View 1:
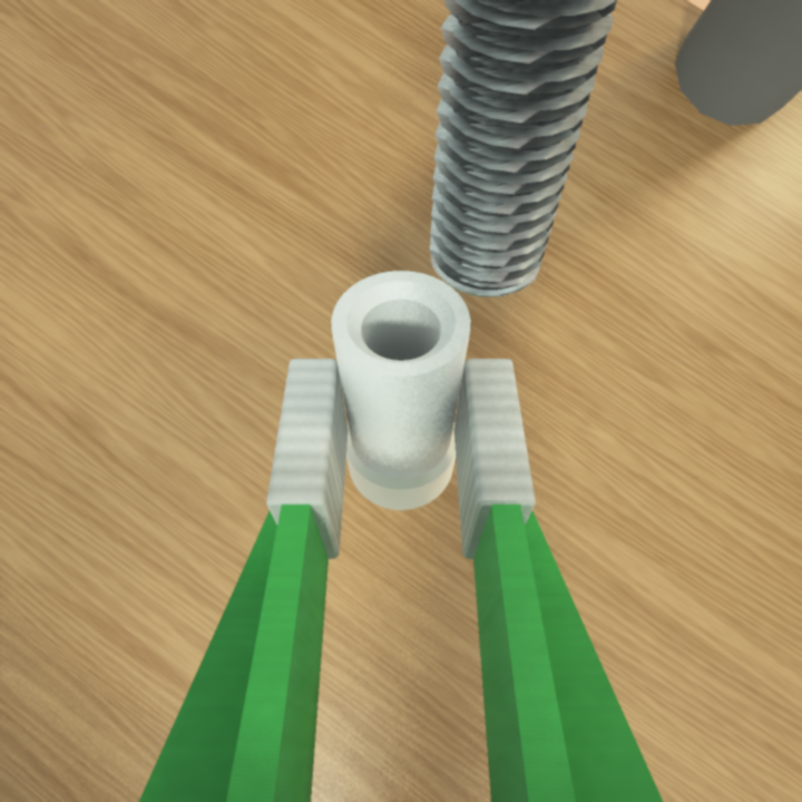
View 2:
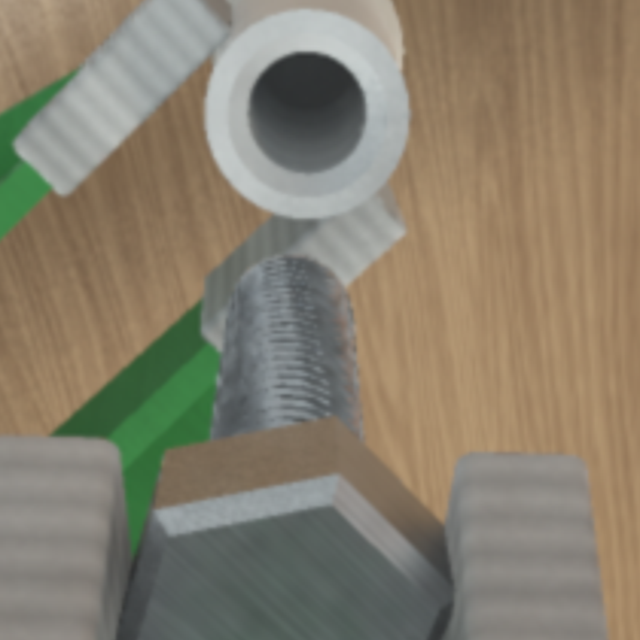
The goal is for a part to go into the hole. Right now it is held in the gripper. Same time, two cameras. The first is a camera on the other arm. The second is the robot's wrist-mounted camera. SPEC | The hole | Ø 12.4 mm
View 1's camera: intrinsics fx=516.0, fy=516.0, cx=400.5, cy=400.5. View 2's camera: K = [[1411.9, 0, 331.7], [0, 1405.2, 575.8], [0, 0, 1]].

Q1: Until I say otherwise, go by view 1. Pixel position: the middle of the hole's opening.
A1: [400, 319]
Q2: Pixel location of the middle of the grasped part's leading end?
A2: [484, 259]
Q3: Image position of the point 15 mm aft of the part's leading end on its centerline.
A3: [509, 117]
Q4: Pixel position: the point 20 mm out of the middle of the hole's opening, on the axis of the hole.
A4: [400, 206]
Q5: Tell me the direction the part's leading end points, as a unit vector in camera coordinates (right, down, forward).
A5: [0.00, 0.54, 0.84]
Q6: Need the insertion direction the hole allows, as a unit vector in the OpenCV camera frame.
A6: [0.00, 0.54, 0.84]
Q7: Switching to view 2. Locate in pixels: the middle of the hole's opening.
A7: [307, 118]
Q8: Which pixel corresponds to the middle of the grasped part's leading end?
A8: [290, 312]
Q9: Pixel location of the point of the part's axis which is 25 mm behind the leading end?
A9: [287, 418]
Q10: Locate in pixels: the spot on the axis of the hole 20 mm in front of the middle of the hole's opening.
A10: [307, 166]
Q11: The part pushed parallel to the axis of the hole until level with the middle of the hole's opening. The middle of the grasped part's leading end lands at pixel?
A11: [292, 246]
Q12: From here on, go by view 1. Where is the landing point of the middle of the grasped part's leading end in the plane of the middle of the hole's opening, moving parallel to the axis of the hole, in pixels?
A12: [463, 375]
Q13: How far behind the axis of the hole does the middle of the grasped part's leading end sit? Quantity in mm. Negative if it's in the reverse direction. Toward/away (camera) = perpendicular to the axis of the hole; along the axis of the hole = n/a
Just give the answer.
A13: -9.4
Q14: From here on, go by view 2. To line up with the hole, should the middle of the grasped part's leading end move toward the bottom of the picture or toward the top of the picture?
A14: up
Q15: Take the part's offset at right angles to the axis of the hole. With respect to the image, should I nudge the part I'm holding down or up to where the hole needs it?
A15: up
